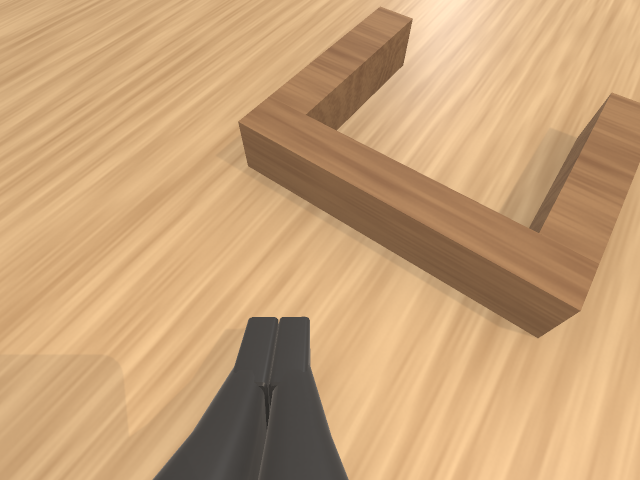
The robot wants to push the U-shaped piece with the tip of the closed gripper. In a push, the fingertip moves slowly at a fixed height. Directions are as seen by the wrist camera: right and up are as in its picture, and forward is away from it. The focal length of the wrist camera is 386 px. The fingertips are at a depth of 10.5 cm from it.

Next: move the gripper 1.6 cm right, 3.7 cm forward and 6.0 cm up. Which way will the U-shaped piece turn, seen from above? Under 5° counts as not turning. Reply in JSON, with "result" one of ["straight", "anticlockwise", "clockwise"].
{"result": "clockwise"}
